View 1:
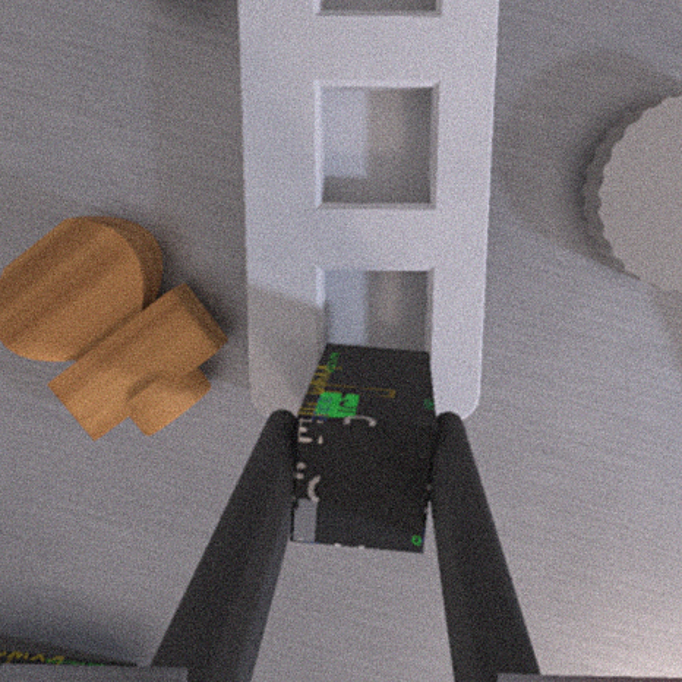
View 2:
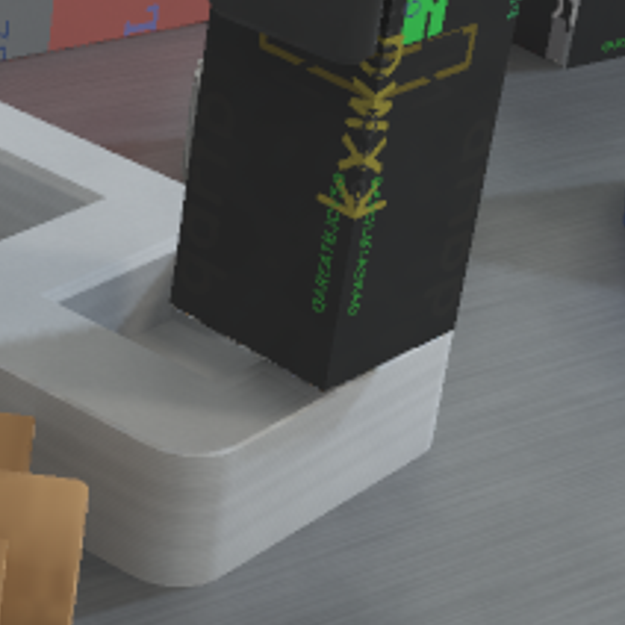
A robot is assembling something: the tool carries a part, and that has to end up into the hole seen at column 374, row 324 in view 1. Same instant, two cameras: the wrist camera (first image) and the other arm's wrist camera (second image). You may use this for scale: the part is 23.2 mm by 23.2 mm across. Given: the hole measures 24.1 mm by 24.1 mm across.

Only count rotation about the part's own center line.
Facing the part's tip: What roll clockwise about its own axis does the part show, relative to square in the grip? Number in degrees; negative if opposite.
-4
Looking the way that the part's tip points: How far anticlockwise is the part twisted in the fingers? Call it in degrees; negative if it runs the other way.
-4
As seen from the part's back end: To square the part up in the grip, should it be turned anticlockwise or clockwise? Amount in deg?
4 deg anticlockwise
